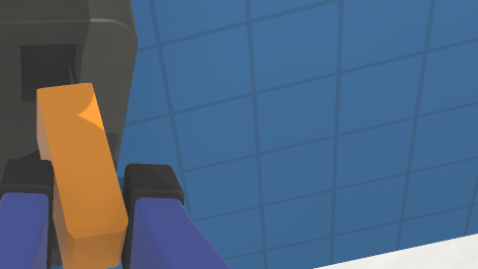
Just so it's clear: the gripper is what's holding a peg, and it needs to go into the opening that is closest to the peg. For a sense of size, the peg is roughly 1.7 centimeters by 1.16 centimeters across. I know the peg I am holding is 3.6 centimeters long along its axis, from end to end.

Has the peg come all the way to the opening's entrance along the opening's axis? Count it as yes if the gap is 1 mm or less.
no
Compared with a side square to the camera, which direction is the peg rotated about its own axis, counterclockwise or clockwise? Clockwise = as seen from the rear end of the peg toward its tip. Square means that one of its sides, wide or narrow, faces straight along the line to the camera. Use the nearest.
clockwise
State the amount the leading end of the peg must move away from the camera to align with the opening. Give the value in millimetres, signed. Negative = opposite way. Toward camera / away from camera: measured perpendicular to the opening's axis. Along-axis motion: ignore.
3.3
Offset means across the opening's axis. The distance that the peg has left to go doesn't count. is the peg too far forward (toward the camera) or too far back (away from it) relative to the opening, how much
too far forward, 3.3 mm
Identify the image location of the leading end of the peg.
(62, 107)
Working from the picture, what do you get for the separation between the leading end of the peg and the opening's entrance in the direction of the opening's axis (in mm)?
12.9 mm
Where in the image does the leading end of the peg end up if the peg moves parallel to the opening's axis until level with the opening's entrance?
(58, 63)
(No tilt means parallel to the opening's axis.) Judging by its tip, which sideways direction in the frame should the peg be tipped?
Right
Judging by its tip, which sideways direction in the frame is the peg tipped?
Left
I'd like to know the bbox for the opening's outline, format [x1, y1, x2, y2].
[20, 43, 82, 101]
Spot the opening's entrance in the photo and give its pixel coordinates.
(50, 74)
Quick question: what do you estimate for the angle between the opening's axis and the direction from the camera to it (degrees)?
48 deg
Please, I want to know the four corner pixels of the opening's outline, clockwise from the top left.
(20, 45), (82, 43), (78, 99), (22, 101)
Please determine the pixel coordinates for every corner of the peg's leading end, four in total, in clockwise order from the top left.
(41, 88), (84, 82), (81, 125), (41, 130)
